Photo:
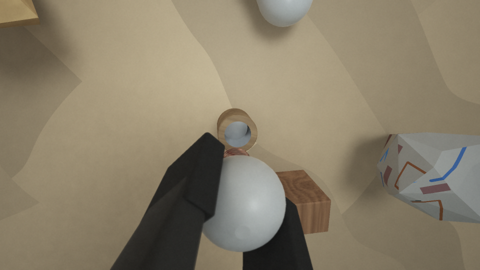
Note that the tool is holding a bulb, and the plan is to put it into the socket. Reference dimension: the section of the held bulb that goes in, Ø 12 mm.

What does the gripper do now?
Swing the bulb's rear end 3 degrees to the right, pivoting on its leading end. Move the bulb 4.4 mm to the right and 2.5 mm toward the viewer. Then slide it straight in.
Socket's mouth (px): [237, 134]
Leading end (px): [235, 161]
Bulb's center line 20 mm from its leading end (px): [238, 187]
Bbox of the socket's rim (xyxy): [224, 121, 251, 147]
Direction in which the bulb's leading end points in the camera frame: [-0.06, -0.28, 0.96]
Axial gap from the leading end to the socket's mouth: 23.4 mm
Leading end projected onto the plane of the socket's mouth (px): [230, 141]
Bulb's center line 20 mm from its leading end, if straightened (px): [241, 187]
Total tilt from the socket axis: 3 degrees
